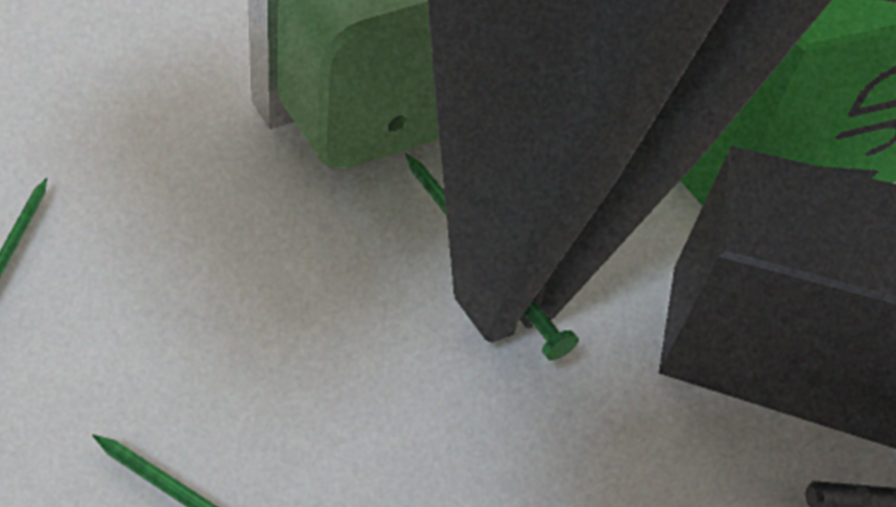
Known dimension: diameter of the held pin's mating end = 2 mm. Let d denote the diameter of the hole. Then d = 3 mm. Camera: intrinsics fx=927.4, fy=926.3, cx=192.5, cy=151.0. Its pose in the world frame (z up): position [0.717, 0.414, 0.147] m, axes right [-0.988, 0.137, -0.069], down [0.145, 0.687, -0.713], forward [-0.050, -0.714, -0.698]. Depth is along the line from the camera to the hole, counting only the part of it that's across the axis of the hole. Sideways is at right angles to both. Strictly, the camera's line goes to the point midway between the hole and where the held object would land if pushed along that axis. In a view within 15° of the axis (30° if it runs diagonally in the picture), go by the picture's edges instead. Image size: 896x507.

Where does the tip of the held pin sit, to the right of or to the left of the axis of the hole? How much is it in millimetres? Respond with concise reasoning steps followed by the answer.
Tip at (405, 153), hole at (397, 124)
Gap along the axis ≈ 6.2 mm
Pushed straight in, it lands at (385, 127)
Its miss has a component of 11.8 px to the left
Scale that way ≈ 6.72 px/mm
Offset = 11.8 / 6.72 = 1.8 mm
Final answer: Left, 1.8 mm
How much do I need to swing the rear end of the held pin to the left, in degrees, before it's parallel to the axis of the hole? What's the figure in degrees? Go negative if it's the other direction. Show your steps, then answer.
Tip at (405, 153)
30 mm back along its center line: (530, 308)
If it were straight, that would be at (525, 309)
The difference has a component of 4.3 px to the right
At about 8.19 px/mm, that's 4.3 / 8.19 = 0.5 mm
Its rear end leans asin(0.5 / 30) = 1° that way, so its tip points to the left
Final answer: 1
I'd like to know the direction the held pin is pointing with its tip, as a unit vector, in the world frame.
[0.23, -0.97, 0.01]
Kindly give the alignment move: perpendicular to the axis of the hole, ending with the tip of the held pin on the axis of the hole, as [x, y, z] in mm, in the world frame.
[-2.1, -0.4, -0.2]
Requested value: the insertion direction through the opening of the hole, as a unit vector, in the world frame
[0.21, -0.98, 0.00]
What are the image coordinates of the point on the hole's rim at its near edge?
(393, 119)
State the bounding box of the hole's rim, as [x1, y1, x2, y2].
[388, 116, 406, 132]
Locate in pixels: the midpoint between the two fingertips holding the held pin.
(502, 310)
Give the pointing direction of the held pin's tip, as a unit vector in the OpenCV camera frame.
[-0.36, -0.64, 0.68]
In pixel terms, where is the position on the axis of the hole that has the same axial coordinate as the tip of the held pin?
(418, 150)
